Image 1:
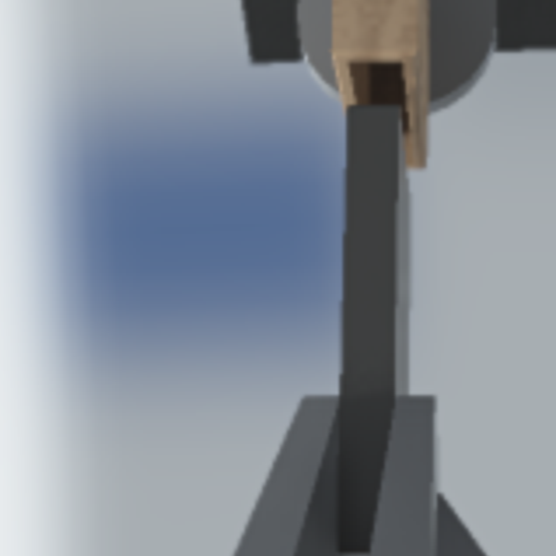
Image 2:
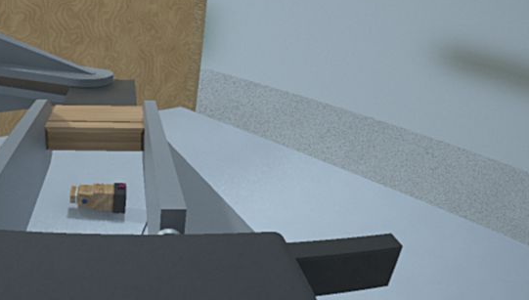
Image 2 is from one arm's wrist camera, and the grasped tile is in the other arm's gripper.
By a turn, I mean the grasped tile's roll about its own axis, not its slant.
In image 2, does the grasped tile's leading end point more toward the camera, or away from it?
toward
